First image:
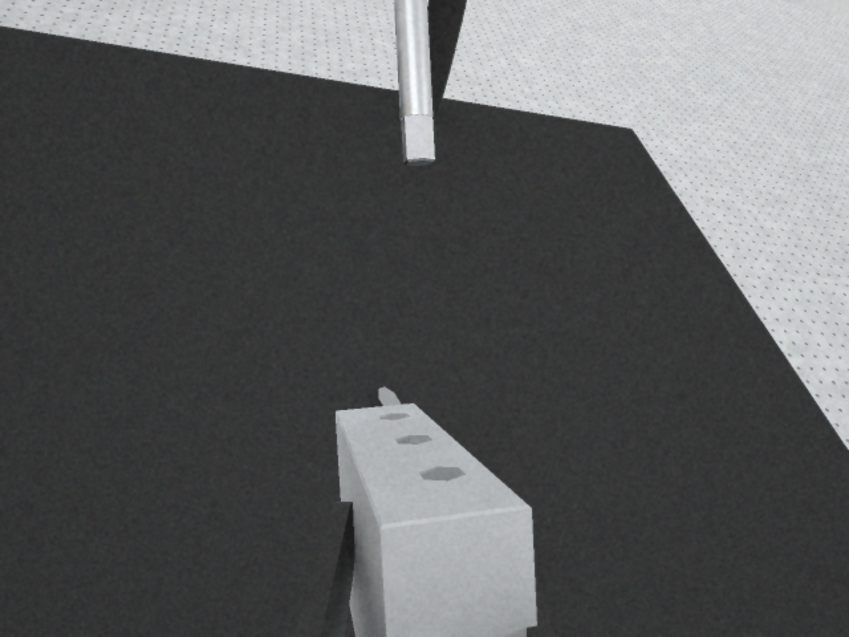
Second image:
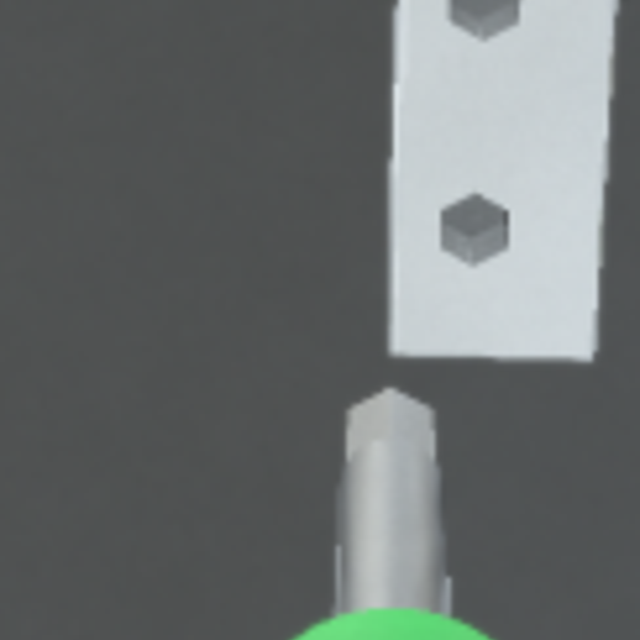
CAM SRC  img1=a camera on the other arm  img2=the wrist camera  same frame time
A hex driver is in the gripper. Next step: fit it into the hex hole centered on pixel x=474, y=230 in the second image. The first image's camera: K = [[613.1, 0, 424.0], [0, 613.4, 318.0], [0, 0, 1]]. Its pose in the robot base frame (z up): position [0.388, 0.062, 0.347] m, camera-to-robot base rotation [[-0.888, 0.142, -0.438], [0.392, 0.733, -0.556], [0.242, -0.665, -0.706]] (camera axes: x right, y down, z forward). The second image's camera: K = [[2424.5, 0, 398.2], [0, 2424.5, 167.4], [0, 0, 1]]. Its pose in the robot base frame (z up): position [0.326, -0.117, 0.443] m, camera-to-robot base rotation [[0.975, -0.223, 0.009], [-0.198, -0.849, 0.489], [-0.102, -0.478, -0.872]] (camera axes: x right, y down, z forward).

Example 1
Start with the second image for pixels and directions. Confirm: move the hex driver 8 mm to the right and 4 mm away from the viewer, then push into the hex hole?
No. Roll the hex driver 2 deg clockwise, as seen from its rear end. Then make that move, and guide it straight in.
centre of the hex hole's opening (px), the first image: (393, 416)
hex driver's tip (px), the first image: (419, 163)
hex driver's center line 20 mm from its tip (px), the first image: (414, 74)
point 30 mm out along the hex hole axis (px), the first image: (386, 289)
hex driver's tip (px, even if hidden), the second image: (390, 430)
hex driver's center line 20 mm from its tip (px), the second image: (391, 547)
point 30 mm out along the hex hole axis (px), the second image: (486, 340)
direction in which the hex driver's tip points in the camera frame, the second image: [-0.01, -0.30, 0.95]
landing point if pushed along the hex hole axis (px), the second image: (389, 194)
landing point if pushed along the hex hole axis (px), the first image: (432, 415)
